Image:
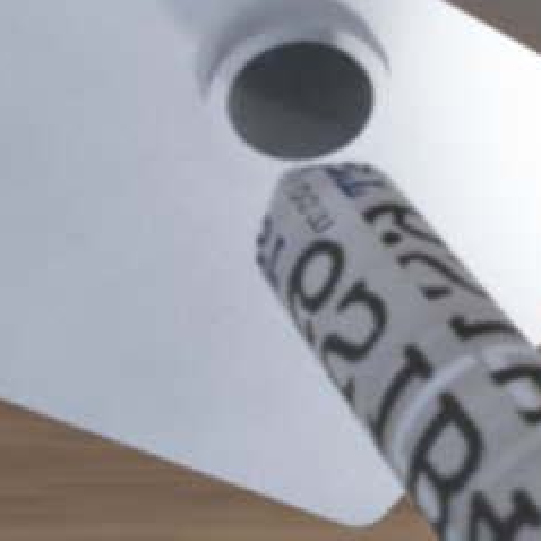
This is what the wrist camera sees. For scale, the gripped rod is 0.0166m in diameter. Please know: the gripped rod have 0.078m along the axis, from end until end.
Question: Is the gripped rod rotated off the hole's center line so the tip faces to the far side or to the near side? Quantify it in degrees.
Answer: far side, 2 degrees
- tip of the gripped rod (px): [293, 182]
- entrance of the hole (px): [301, 102]
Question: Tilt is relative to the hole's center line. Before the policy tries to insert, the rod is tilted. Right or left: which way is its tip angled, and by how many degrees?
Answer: Left, 21 degrees
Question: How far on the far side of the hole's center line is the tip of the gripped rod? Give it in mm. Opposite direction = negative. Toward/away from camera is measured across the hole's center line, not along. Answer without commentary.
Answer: 4.1
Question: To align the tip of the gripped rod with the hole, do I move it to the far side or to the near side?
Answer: near side
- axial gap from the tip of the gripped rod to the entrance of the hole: 9.5 mm
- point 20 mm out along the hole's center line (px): [306, 212]
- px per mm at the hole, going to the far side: 7.1
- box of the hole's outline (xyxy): [226, 41, 374, 160]
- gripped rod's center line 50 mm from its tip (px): [517, 477]
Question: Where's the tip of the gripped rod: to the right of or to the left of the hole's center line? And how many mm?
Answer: left, 1.2 mm
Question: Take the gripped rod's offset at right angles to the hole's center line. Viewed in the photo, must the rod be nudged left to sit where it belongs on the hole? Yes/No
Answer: No
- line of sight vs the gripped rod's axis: 40 degrees
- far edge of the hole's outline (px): [303, 161]
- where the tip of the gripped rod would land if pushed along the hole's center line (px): [292, 131]
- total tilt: 21 degrees
